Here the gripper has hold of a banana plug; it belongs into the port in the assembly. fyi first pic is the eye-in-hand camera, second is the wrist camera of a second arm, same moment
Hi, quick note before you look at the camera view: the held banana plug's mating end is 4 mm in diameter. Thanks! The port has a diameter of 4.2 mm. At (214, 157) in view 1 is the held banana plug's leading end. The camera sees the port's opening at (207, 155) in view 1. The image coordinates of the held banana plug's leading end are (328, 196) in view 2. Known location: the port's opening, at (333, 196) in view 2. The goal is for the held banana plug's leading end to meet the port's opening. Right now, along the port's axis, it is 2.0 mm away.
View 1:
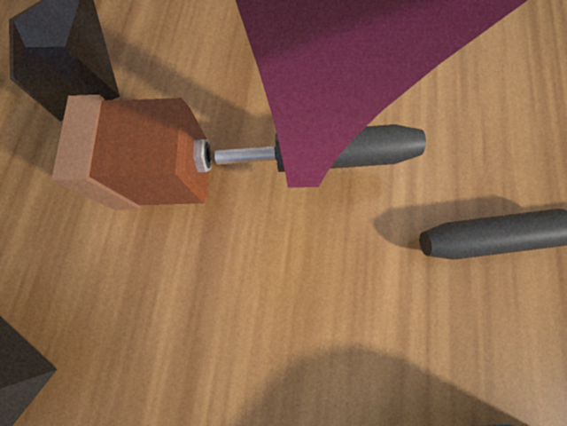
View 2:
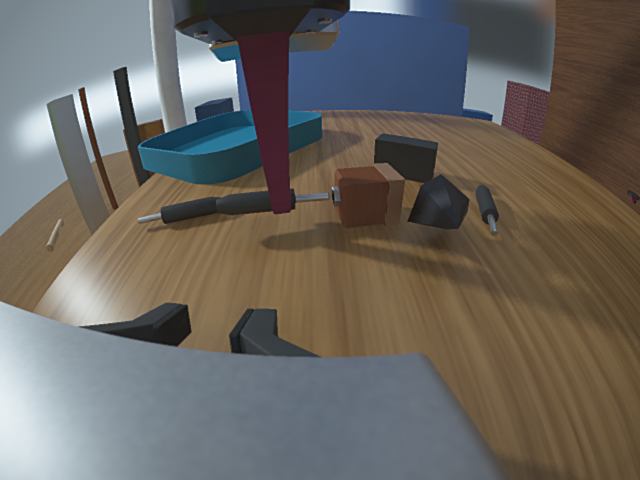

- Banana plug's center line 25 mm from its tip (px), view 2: (280, 200)

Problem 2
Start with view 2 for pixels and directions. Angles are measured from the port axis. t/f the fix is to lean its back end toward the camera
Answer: false

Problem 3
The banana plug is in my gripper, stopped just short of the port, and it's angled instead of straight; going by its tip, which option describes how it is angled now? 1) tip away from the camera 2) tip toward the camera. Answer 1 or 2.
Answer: 1
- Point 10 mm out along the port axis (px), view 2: (313, 198)
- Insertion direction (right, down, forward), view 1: [-1.00, 0.03, 0.02]
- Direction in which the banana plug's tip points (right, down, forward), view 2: [0.98, -0.10, 0.17]
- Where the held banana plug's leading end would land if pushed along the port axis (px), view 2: (332, 196)
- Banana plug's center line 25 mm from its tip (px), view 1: (302, 151)
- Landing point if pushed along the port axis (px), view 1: (207, 157)

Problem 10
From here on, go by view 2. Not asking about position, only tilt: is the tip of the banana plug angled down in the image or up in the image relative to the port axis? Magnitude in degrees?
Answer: 2 deg down

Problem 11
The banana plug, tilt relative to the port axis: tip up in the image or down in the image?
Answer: Down

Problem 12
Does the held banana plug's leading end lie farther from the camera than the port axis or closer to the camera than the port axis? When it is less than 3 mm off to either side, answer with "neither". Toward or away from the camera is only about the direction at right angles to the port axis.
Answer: neither

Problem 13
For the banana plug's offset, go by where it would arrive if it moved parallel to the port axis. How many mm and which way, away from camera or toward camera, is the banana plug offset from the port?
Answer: 0.7 mm away from the camera.
